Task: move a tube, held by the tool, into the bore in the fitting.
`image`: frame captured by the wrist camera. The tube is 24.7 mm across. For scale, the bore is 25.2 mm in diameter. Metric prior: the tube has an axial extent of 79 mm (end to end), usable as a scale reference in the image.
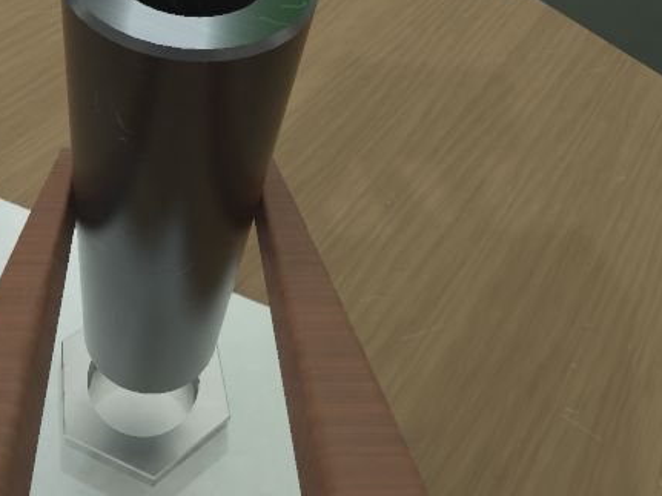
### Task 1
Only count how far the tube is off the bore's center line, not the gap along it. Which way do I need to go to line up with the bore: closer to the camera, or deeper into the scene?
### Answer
Deeper into the scene.
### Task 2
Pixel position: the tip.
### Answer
[151, 326]
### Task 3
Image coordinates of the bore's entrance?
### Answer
[143, 377]
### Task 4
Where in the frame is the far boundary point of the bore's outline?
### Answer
[149, 324]
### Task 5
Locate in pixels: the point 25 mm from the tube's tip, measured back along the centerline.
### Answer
[158, 256]
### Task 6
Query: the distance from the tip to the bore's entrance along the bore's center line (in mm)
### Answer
33.3 mm
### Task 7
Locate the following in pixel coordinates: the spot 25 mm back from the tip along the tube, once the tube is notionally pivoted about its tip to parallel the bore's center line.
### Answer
[158, 256]
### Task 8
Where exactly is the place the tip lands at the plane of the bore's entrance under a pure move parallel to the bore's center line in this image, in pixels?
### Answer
[143, 391]
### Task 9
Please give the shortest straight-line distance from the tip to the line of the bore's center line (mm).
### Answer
3.0 mm
